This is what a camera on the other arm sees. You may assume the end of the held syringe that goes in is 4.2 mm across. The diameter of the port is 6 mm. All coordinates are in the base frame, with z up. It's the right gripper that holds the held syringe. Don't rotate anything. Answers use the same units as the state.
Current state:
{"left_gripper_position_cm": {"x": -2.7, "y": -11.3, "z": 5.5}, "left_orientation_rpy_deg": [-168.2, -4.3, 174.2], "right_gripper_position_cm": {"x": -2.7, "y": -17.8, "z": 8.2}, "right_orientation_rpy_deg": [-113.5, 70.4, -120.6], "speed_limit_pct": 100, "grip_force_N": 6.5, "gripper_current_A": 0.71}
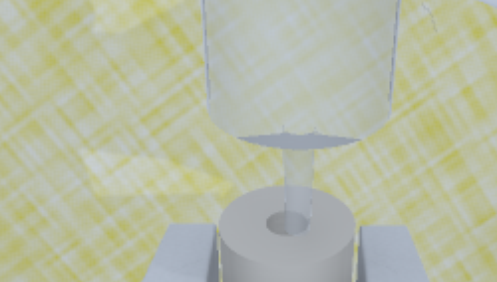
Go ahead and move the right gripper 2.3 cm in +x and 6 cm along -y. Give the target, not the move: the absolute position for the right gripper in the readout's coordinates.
{"x": -0.4, "y": -23.8, "z": 8.2}
